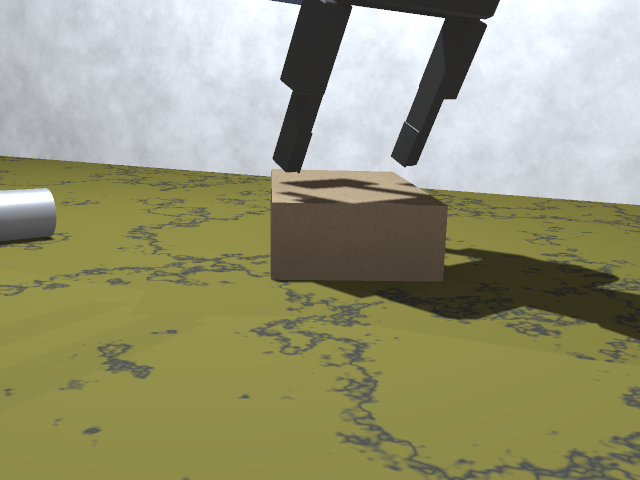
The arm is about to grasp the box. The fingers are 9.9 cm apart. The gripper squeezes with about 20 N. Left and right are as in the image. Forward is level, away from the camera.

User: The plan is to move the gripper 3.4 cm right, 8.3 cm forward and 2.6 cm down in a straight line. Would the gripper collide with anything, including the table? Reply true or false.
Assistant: true
